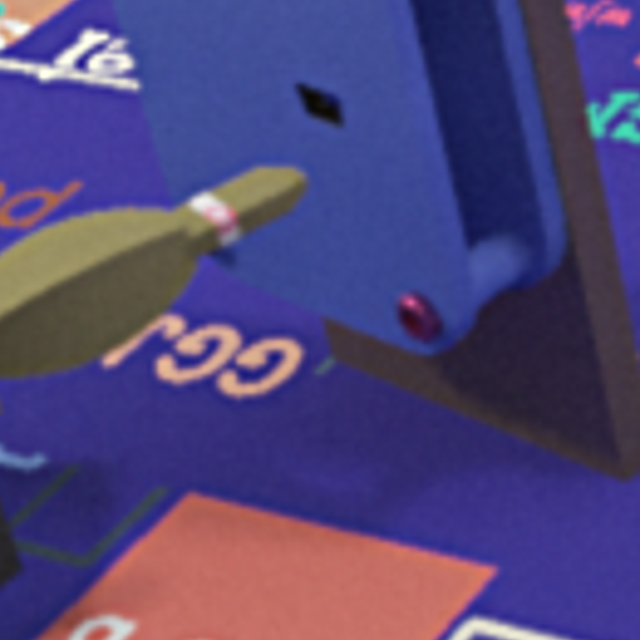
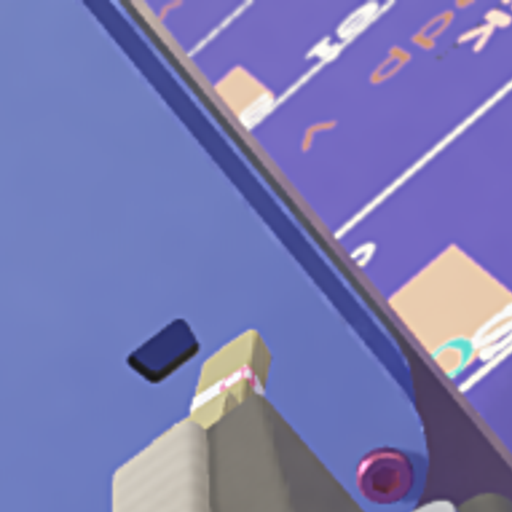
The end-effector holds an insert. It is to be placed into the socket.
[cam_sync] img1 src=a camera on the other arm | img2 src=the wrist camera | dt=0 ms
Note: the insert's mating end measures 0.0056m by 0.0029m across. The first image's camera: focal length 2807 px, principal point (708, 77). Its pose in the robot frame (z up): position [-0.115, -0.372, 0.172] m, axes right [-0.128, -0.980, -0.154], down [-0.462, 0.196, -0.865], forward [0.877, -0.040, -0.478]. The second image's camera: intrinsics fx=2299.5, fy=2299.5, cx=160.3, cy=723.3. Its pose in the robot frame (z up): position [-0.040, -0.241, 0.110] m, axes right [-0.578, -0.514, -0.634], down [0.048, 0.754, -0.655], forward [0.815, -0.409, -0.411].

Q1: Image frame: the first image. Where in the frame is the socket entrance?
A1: (321, 106)
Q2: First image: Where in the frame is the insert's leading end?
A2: (300, 178)
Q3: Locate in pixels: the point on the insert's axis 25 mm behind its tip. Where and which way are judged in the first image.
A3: (52, 302)
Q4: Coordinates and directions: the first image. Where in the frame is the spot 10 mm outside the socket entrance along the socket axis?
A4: (241, 156)
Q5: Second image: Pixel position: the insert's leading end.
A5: (243, 344)
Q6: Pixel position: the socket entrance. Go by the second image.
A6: (165, 353)
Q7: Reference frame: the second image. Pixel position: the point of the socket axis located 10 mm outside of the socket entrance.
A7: (165, 401)
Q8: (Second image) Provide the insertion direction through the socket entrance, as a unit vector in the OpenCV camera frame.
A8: [0.00, -0.53, 0.85]
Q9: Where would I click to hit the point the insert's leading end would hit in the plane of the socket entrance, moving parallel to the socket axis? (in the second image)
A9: (240, 298)
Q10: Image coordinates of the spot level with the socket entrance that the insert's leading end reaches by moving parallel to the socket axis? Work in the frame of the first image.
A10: (379, 127)
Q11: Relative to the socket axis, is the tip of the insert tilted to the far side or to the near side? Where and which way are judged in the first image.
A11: near side
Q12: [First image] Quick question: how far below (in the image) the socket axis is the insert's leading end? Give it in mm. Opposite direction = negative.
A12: 4.6
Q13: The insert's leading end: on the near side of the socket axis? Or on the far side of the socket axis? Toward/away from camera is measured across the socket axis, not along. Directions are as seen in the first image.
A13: near side
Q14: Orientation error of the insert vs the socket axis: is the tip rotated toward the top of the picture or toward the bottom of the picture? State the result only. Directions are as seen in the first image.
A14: down
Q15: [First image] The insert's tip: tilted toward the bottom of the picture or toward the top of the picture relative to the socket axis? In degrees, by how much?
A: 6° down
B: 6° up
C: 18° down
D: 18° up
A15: A
